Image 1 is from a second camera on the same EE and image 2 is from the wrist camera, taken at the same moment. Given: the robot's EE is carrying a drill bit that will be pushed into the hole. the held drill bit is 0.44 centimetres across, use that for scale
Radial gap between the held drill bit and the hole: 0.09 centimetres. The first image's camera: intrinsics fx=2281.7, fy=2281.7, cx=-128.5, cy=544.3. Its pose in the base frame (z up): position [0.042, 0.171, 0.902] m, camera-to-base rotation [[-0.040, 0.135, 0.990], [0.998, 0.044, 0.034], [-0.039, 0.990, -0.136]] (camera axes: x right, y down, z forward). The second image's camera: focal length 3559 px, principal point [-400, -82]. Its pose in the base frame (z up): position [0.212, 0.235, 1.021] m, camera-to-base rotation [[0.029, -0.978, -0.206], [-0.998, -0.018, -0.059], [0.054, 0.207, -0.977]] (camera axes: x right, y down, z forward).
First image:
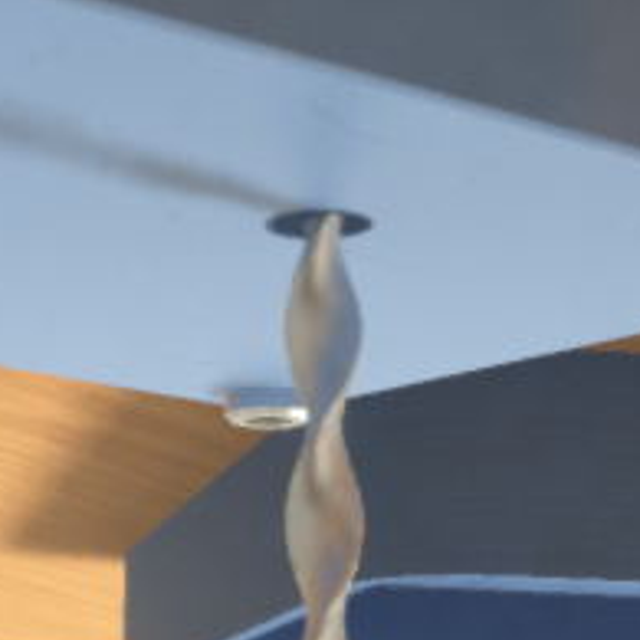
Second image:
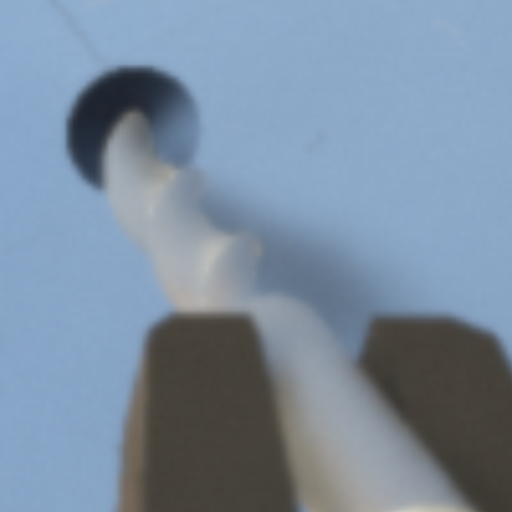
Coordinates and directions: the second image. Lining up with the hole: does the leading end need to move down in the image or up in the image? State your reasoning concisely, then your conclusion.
Leading end at [133, 157], hole at [133, 131]
Gap along the axis ≈ 0.2 mm
Pushed straight in, it lands at [132, 156]
Its miss has a component of 24.6 px down in the image
Scale that way ≈ 21.01 px/mm
Offset = 24.6 / 21.01 = 1.2 mm
So: Up
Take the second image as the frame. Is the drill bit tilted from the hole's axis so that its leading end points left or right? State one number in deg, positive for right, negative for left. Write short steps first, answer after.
Leading end at [133, 157]
30 mm back along its center line: [273, 352]
If it were straight, that would be at [292, 374]
The difference has a component of 20.0 px left
At about 26.24 px/mm, that's 20.0 / 26.24 = 0.8 mm
Its tail end leans asin(0.8 / 30) = 2° that way, so its leading end points right
So: 2
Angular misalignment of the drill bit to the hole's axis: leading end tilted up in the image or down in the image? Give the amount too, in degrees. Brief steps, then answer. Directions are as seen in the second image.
Leading end at [133, 157]
30 mm back along its center line: [273, 352]
If it were straight, that would be at [292, 374]
The difference has a component of 22.5 px up in the image
At about 25.3 px/mm, that's 22.5 / 25.3 = 0.9 mm
Its tail end leans asin(0.9 / 30) = 2° that way, so its leading end points down in the image
So: 2° down
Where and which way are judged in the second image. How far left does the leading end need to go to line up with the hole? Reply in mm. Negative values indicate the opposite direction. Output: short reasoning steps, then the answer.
Leading end at [133, 157], hole at [133, 131]
Gap along the axis ≈ 0.2 mm
Pushed straight in, it lands at [132, 156]
Its miss has a component of 0.3 px left
Scale that way ≈ 21.56 px/mm
Offset = 0.3 / 21.56 = 0.0 mm
So: 0.0
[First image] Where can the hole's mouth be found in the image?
[318, 224]
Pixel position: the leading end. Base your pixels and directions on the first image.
[322, 223]
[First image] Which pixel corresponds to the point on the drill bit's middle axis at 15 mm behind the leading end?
[324, 480]
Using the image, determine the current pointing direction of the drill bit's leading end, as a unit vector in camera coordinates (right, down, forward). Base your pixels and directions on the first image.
[0.01, -0.99, 0.11]
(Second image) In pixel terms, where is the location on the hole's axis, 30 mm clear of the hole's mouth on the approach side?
[292, 343]
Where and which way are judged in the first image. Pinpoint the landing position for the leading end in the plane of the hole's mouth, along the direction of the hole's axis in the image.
[322, 219]
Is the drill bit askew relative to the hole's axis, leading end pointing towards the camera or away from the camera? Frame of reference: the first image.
Towards
